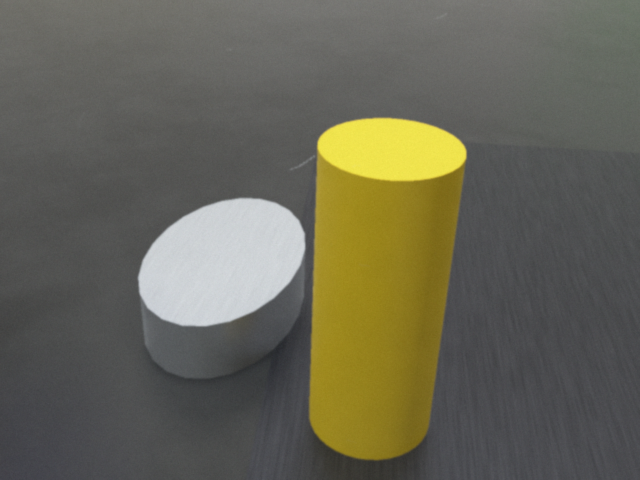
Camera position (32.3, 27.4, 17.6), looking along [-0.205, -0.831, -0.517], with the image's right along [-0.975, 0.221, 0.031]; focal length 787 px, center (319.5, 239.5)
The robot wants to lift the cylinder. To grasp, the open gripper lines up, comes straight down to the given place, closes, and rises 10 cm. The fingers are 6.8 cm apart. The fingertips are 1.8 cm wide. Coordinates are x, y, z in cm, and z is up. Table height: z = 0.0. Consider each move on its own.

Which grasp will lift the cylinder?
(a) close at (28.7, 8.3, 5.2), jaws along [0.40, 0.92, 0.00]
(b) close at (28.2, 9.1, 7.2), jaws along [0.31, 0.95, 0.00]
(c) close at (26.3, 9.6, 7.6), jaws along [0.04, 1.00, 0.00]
(c)

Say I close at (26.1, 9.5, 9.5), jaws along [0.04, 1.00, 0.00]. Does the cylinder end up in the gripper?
No

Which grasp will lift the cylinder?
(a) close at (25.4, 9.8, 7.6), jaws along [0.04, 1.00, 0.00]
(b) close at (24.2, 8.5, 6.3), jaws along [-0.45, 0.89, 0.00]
(a)

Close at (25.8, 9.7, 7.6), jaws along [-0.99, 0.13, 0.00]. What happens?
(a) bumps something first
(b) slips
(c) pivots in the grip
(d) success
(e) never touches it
d

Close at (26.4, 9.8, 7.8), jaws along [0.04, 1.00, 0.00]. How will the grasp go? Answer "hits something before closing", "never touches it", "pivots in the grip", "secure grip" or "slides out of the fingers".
secure grip

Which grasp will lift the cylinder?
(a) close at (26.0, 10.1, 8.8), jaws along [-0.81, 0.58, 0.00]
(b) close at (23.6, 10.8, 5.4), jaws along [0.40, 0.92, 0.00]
(a)

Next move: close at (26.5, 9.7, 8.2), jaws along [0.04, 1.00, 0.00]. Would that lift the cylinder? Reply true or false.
true
